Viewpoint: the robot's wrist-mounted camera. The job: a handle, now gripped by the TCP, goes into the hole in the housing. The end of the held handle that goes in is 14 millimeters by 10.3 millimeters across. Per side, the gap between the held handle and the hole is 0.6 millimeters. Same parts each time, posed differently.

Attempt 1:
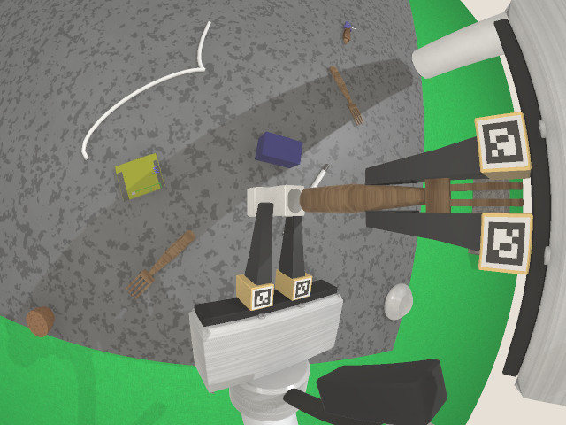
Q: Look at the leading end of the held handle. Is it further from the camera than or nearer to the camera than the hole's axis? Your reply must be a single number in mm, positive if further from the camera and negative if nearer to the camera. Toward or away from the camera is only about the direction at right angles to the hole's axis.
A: 0.0
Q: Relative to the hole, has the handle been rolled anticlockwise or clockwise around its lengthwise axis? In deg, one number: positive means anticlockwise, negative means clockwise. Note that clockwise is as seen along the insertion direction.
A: 0.0
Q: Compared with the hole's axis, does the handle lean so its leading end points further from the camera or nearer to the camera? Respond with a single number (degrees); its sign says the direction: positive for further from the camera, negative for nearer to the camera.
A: 0.0
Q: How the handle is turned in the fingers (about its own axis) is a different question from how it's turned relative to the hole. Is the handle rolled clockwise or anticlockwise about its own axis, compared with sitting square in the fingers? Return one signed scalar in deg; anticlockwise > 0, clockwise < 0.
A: 0.0
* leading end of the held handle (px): [303, 200]
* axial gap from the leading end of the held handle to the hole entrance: 7.9 mm

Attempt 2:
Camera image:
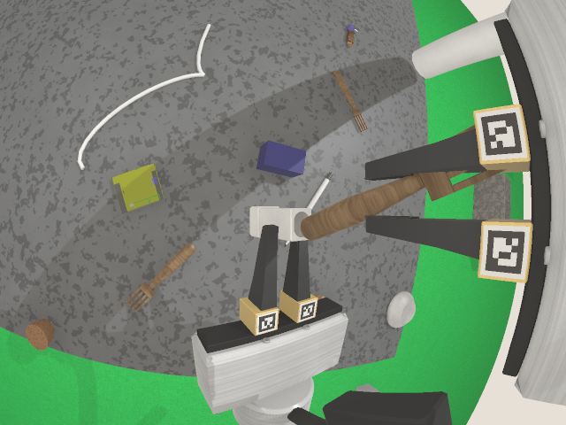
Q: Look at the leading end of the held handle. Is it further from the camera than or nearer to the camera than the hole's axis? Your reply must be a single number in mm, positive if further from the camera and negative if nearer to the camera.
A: 1.9
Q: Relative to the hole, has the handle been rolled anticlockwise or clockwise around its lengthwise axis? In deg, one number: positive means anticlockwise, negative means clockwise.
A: 18.7
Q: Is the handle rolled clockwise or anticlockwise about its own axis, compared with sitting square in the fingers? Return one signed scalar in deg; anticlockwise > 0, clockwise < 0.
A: 18.6
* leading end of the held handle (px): [305, 231]
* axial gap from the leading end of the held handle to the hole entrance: 1.5 mm

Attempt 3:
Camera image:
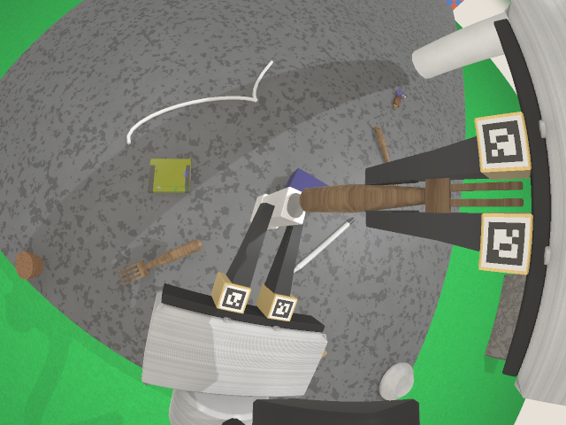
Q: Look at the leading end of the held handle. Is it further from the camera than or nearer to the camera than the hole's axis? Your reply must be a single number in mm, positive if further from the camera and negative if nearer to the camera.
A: 3.8
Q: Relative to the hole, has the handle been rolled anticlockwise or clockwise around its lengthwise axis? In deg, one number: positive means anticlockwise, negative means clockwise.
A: 17.8
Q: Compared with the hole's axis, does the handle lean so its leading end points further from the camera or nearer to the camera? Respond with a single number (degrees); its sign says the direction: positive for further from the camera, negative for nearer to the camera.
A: -5.7
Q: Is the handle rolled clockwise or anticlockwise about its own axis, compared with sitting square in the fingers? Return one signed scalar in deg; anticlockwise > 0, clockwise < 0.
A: -2.8
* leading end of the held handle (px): [303, 200]
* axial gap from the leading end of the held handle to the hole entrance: 3.1 mm

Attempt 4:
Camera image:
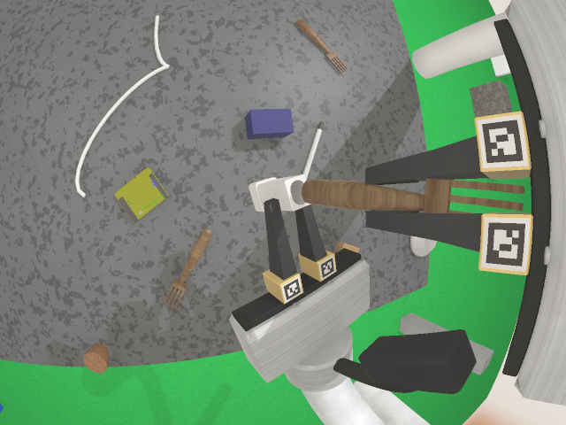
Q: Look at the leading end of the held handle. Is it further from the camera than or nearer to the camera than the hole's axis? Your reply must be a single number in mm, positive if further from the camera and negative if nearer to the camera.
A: 2.4
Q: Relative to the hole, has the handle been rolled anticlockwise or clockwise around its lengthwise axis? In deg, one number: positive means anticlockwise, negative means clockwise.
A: -18.9
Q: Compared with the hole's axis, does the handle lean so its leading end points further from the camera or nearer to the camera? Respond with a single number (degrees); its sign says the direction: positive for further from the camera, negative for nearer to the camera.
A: -0.6
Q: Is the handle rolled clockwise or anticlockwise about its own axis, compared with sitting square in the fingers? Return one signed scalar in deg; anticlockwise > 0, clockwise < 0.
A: 0.0
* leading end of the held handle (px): [305, 191]
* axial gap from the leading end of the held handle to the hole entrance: 3.3 mm

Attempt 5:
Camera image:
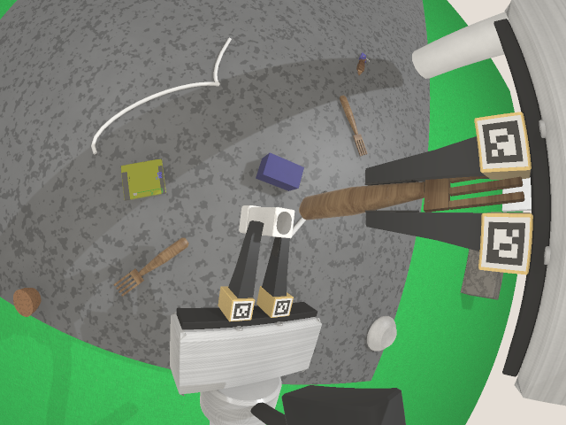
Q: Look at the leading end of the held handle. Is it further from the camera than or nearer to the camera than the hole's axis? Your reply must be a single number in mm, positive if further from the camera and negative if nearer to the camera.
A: 0.5
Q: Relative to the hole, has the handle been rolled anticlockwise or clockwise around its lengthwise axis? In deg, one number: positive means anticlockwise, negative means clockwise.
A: -17.2
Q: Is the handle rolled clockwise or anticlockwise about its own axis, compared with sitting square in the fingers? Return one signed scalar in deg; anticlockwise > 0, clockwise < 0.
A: -25.7
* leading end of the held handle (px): [303, 208]
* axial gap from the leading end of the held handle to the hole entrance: 18.5 mm

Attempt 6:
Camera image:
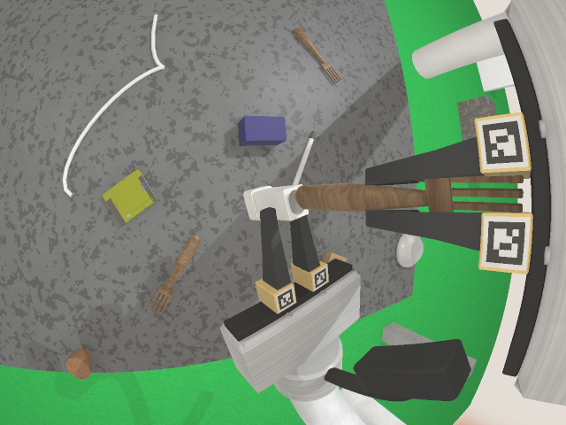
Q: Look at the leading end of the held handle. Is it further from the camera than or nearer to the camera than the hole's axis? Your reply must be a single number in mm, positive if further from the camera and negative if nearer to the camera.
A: -0.7
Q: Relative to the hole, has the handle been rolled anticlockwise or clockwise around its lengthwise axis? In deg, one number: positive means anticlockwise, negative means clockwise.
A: 11.1
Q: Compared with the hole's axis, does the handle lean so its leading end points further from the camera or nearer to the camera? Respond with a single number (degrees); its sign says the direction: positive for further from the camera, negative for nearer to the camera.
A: -2.6
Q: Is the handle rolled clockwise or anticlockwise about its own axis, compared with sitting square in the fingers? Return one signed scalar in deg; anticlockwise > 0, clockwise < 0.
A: 27.5
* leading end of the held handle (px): [299, 197]
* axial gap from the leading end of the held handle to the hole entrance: 3.2 mm
